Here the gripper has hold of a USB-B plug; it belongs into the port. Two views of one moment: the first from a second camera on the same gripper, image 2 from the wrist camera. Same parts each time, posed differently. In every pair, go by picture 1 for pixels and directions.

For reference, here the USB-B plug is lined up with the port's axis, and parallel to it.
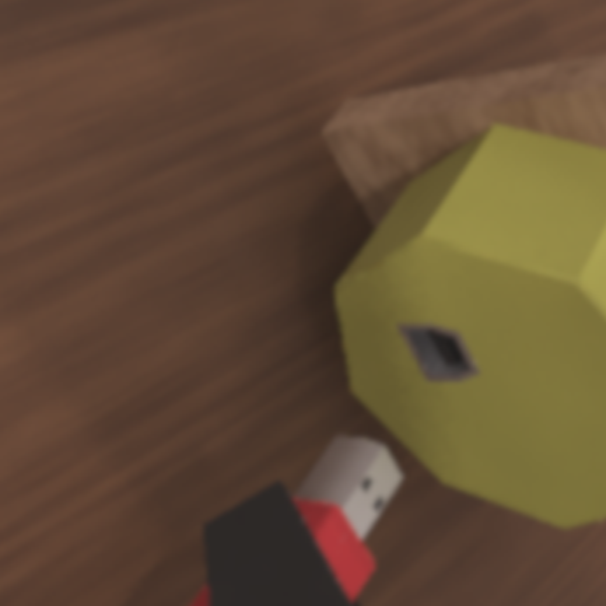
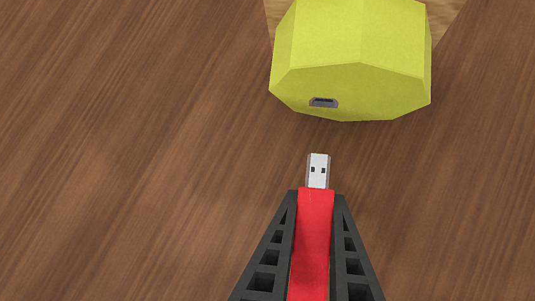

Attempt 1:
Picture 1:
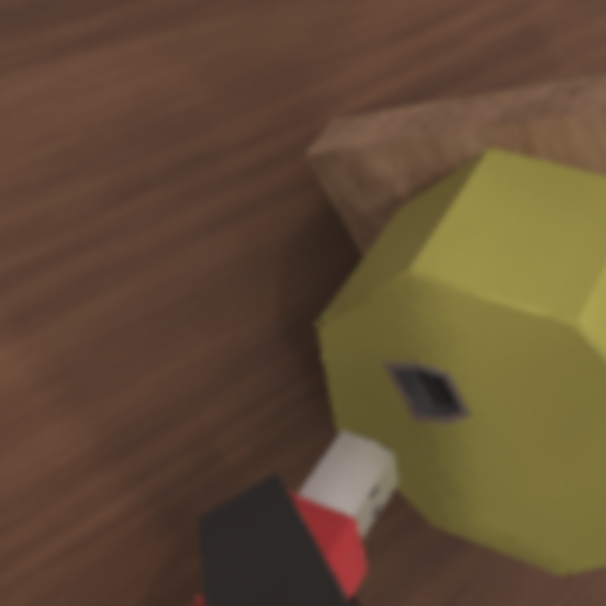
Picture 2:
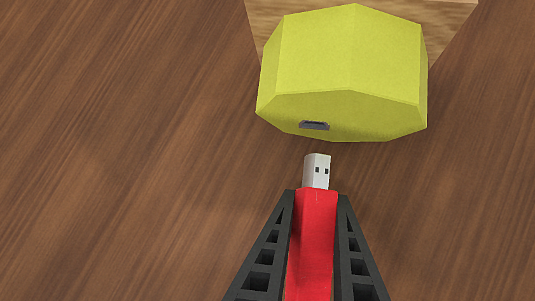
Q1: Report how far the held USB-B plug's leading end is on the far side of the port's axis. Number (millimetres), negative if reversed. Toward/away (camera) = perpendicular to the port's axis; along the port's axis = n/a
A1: 5.6
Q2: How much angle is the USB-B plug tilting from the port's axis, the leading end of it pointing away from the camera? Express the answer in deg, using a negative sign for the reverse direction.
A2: 0
